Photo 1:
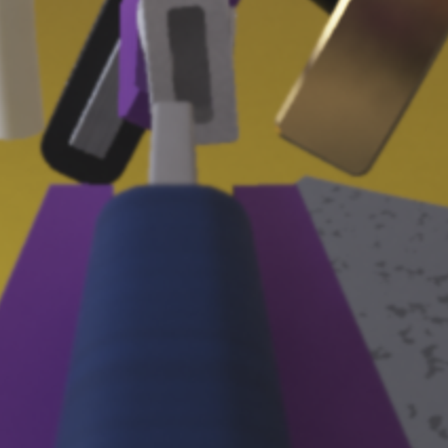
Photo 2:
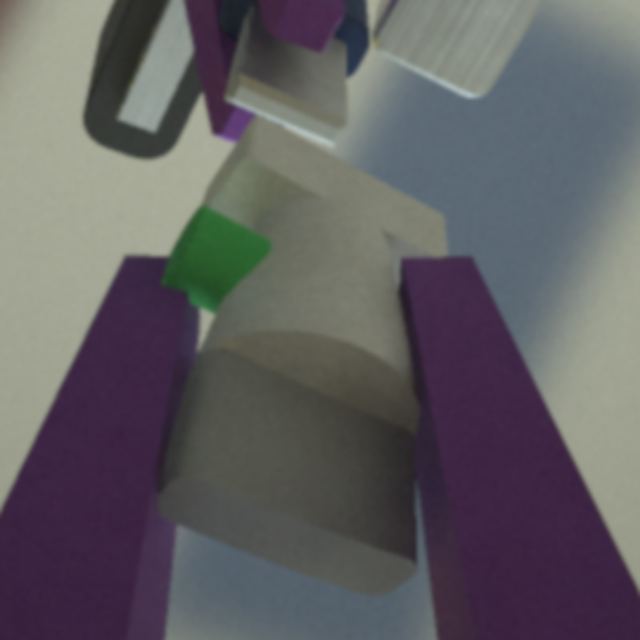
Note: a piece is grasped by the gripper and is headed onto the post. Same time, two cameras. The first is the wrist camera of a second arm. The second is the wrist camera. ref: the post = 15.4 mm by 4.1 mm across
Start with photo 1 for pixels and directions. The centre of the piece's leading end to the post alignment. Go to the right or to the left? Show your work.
Leading end at (190, 66), post at (173, 163)
Gap along the axis ≈ 19.6 mm
Pushed straight on, it lands at (194, 125)
Its miss has a component of 22.0 px to the right
Scale that way ≈ 9.36 px/mm
Offset = 22.0 / 9.36 = 2.4 mm
=> Left
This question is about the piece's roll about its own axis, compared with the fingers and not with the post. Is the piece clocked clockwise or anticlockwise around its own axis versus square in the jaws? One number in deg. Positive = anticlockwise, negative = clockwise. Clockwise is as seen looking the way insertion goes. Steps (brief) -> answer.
Across its leading end, its midline runs from (147, 70) to (233, 62)
Square in the fingers, that would run from (150, 49) to (229, 84)
So it's rolled about 30° clockwise
=> -30
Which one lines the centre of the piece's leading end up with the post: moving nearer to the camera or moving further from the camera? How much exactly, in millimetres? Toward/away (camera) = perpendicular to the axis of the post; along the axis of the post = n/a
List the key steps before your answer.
Photo 1: leading end at (190, 66), post at (173, 163)
Photo 2: leading end at (325, 204), post at (285, 114)
Let g be the gap along the axis, d the offset away from photo 1's camera, and s the offset to the right in photo 1
s ≈ 2.3 mm
In photo 1 it looks 12.7 mm out along the axis: 0.44 g - 0.9 d + 0.03 s = 12.7
In photo 2 it looks 5.0 mm across the axis (right is positive): -0.93 d + 0.36 s = 5.0
Solving: g = 19.5 mm, d = -4.5 mm
=> 4.5 mm further
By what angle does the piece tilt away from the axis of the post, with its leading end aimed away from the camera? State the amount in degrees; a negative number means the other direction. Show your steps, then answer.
Leading end at (190, 66)
30 mm back along its center line: (186, 18)
If it were straight, that would be at (186, 9)
The difference has a component of 9.0 px further from the camera
At about 5.74 px/mm, that's 9.0 / 5.74 = 1.6 mm
Its back end leans asin(1.6 / 30) = 3° that way, so its leading end points nearer to the camera
=> -3
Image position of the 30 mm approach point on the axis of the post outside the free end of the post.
(173, 73)
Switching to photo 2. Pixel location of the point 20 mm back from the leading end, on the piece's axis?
(311, 329)
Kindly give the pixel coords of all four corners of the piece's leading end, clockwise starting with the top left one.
(257, 110), (446, 214), (387, 286), (204, 190)
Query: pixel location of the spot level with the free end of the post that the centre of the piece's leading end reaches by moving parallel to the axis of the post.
(327, 114)
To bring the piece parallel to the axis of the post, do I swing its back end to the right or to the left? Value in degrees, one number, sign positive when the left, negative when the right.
-3
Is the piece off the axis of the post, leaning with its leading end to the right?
Yes
